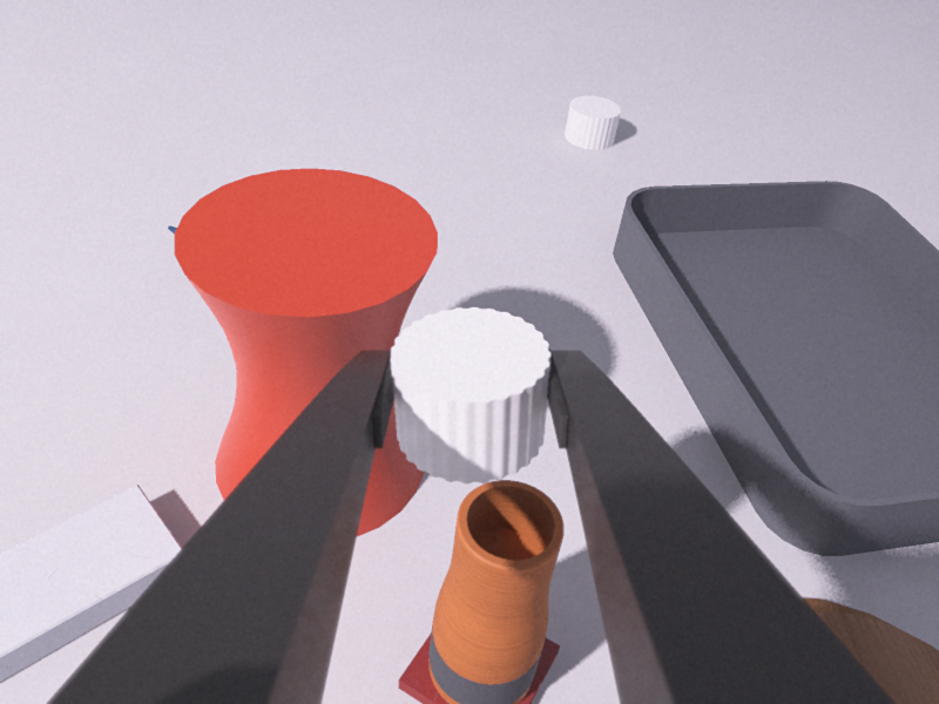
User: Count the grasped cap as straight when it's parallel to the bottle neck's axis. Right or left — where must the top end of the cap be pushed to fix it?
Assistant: It must be pushed to the right.
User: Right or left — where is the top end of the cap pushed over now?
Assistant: It is pushed over to the left.
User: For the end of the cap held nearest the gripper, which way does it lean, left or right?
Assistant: left
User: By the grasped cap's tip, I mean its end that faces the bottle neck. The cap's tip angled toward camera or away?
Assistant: toward
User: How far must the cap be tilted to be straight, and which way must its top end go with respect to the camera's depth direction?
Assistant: 5 degrees, top end toward the camera
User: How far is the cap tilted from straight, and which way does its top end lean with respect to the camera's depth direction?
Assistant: 5 degrees, top end away from the camera
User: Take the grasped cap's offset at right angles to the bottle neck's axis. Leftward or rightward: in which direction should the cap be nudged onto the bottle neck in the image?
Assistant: Rightward
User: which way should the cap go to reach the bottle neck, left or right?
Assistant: right
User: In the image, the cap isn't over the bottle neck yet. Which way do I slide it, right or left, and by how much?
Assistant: Right, 11.7 mm
